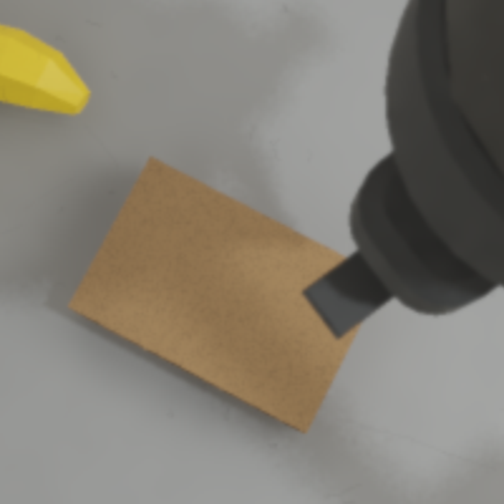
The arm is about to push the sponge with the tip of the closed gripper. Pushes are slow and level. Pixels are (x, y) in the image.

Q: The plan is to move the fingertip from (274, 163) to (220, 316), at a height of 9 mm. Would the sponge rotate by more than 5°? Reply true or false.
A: false
